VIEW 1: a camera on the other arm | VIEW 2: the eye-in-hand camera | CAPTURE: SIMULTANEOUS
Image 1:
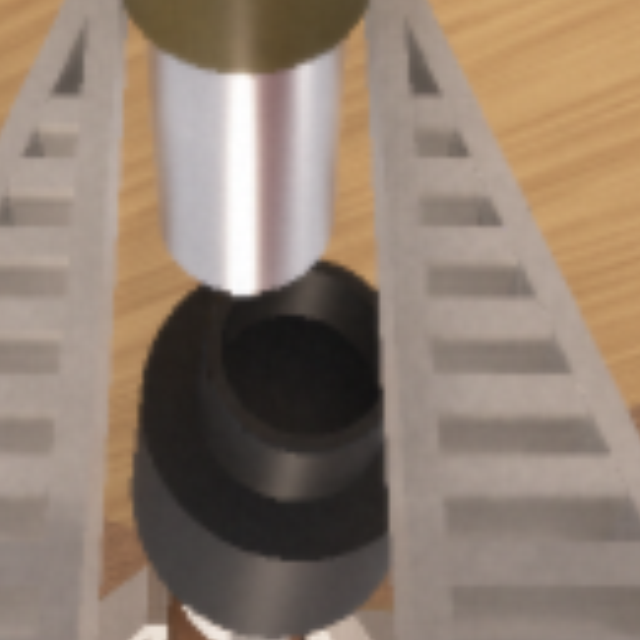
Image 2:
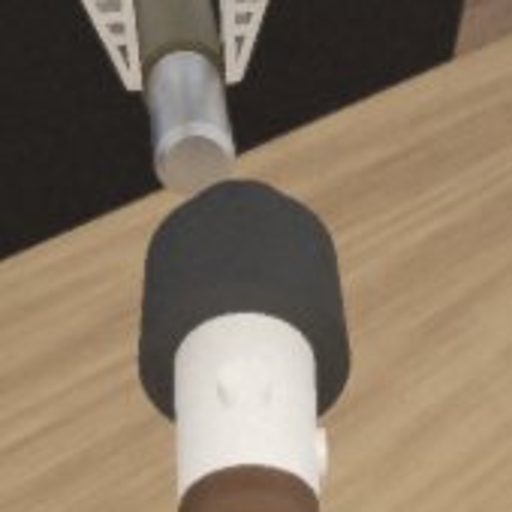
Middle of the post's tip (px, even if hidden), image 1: (246, 220)
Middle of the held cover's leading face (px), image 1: (305, 350)
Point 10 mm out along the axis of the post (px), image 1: (246, 272)
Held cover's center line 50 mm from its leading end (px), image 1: (261, 519)
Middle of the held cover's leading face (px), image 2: (239, 229)
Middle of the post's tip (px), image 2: (195, 164)
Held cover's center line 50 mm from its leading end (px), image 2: (245, 415)
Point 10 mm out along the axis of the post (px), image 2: (199, 189)
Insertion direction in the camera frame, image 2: [-0.11, -0.70, 0.70]
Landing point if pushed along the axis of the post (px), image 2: (226, 160)
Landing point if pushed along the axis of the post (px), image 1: (312, 224)

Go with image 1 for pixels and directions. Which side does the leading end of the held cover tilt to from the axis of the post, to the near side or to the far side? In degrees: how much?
Near side, 1°

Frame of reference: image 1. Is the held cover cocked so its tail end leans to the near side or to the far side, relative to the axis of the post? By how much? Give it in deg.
Far side, 1°

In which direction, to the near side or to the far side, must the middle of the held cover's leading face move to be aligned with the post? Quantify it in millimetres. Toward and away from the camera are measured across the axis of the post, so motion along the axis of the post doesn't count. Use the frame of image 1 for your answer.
0 mm

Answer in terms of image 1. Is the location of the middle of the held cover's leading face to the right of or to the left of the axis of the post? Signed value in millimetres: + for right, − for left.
6

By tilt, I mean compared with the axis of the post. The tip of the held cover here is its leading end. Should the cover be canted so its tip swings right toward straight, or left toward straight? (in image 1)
Left

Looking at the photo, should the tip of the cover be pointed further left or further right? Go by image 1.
It should be pointed further left.

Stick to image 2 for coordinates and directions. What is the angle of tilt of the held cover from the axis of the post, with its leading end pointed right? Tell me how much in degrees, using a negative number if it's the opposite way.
5

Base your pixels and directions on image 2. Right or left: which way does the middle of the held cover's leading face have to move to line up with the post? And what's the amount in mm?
Left, 6 mm

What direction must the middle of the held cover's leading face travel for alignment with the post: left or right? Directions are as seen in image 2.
Left
